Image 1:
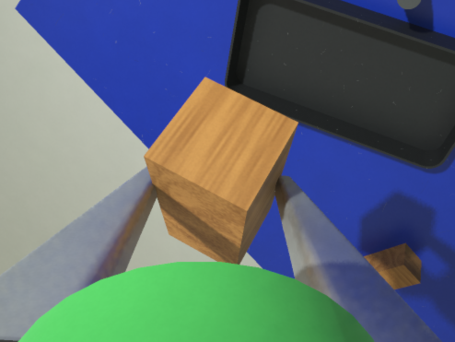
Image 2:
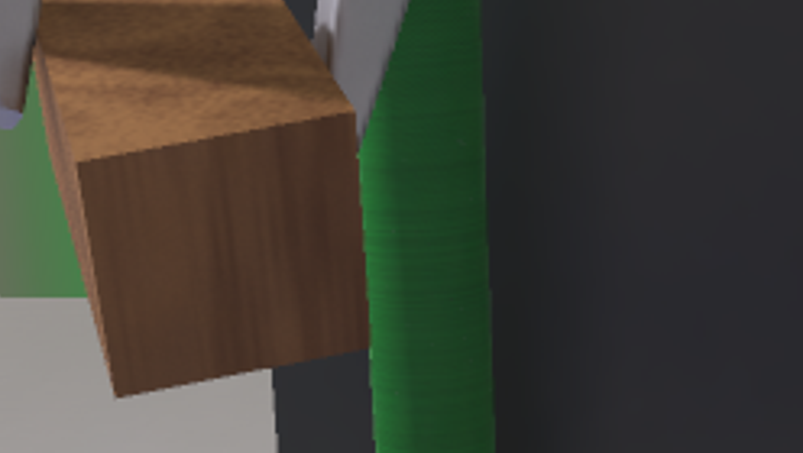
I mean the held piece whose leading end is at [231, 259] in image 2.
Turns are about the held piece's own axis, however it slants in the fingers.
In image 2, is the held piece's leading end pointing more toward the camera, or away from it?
Toward
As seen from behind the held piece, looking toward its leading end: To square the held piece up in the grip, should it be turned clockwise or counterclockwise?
Counterclockwise
